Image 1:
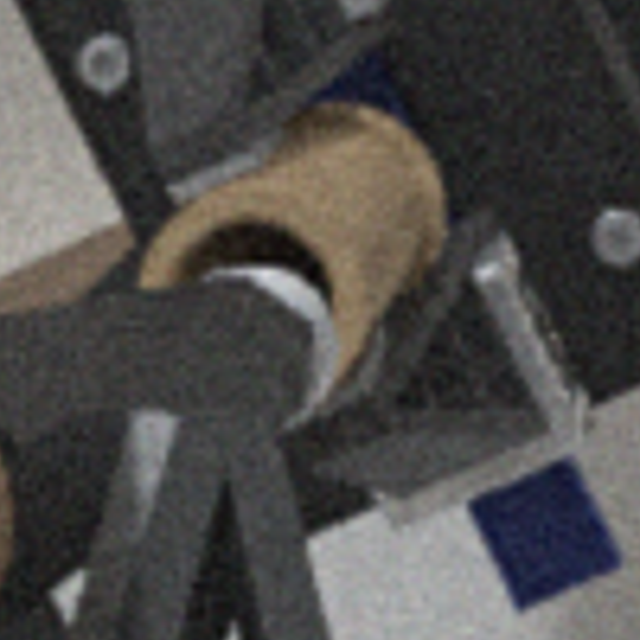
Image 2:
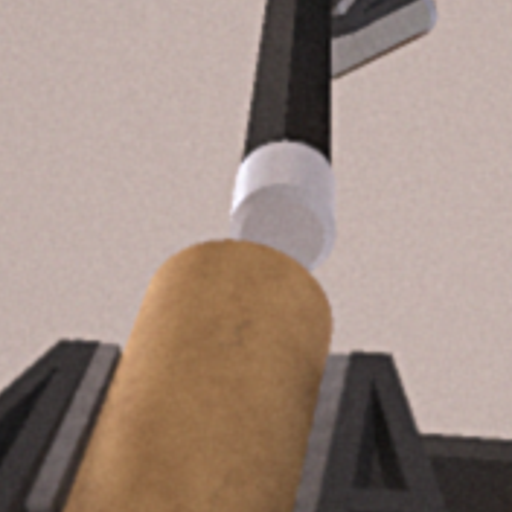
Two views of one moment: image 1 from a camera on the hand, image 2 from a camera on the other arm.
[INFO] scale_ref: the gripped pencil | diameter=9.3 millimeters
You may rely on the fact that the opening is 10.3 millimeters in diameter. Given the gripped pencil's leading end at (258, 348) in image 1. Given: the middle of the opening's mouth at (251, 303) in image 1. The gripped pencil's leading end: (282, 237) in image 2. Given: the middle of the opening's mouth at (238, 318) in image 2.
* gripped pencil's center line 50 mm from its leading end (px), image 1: (114, 410)
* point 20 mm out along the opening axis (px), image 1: (201, 357)
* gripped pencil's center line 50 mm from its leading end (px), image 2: (297, 38)
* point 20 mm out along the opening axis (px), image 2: (273, 185)
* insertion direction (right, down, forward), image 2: [-0.07, 0.56, -0.83]
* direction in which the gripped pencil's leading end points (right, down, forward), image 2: [0.02, 0.50, -0.87]
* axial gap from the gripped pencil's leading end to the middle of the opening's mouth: 14.8 mm
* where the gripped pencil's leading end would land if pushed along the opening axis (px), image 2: (258, 341)
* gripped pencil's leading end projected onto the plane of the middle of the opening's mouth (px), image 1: (291, 309)

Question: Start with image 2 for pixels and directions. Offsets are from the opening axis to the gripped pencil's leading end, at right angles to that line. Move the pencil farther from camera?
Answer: No

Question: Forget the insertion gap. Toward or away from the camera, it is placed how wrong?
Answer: Too far away from the camera

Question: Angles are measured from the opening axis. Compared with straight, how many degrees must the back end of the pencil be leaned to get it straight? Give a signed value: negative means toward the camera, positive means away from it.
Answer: -5°

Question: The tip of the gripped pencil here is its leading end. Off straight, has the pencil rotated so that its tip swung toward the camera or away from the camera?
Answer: Toward the camera

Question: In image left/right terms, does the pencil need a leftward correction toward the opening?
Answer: Yes

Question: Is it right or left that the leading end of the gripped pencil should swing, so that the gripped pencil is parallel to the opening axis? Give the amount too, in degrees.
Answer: left, 4°

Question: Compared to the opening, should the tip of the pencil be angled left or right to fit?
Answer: Left.

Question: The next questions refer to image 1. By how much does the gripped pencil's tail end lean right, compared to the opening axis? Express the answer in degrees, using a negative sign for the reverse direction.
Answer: 1
